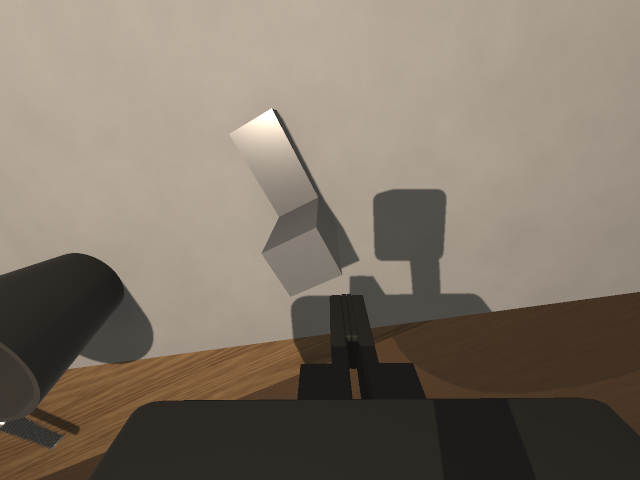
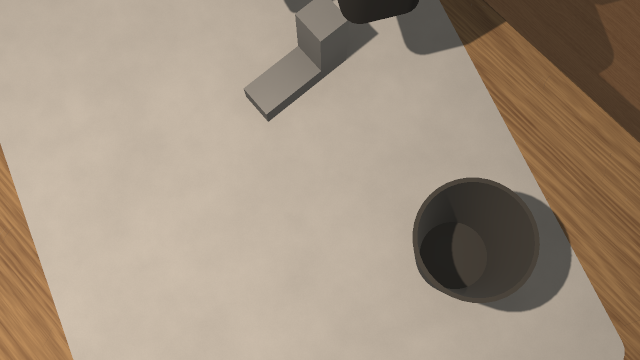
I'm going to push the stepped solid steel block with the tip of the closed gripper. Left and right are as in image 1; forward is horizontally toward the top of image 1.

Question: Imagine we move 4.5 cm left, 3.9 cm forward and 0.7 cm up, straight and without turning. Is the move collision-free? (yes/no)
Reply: no
